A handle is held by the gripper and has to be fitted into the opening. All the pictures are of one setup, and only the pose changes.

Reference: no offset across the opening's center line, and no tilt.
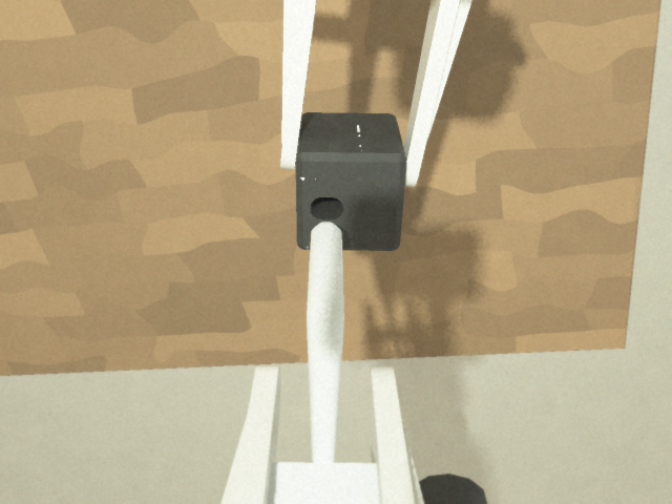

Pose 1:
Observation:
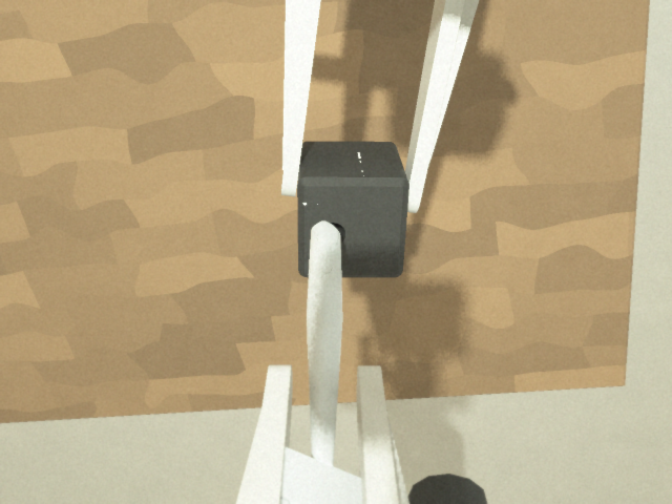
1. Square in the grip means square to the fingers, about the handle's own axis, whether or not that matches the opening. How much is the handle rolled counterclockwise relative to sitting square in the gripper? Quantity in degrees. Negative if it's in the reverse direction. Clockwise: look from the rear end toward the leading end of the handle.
-31
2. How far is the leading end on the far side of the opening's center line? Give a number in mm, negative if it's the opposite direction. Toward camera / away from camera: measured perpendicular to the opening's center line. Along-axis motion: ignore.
-5.0
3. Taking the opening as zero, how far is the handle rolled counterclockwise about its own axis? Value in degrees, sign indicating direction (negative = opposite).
-31
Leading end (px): [325, 227]

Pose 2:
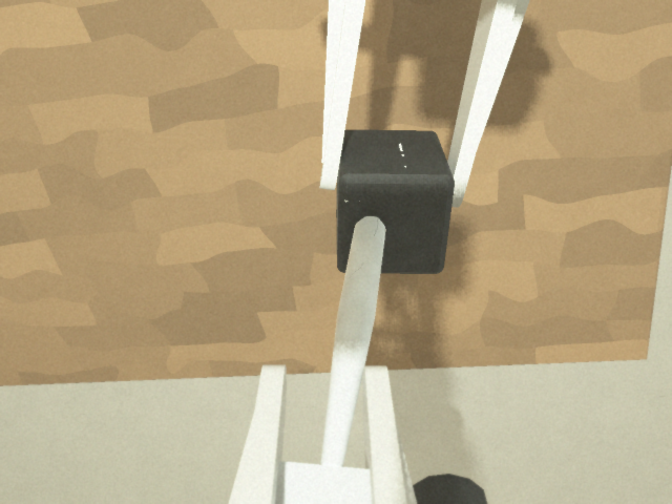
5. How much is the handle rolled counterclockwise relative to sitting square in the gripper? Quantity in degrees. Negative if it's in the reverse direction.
3
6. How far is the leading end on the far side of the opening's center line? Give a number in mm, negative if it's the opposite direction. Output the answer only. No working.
-4.3
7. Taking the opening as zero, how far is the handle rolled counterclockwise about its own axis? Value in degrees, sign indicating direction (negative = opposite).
2
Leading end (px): [371, 222]

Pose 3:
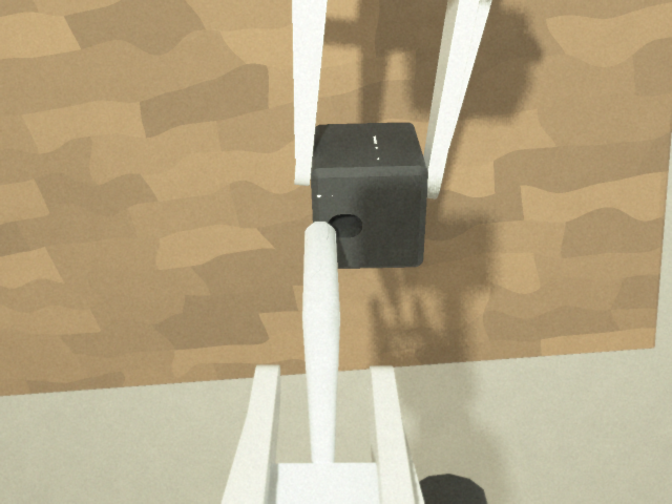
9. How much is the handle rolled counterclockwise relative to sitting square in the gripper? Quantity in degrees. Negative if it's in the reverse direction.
0
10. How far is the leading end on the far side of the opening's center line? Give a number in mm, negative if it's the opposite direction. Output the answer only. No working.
0.1
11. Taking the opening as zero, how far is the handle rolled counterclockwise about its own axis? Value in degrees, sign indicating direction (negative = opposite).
-2
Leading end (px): [320, 227]

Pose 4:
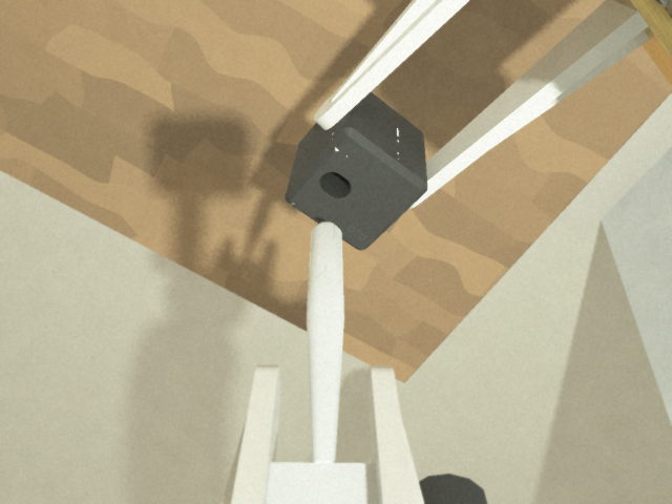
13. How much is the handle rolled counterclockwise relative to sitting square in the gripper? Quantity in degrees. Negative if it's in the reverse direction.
0
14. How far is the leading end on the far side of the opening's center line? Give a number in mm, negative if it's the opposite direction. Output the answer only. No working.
4.3
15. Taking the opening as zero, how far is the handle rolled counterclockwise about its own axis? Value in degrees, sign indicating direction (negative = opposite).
37
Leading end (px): [326, 227]
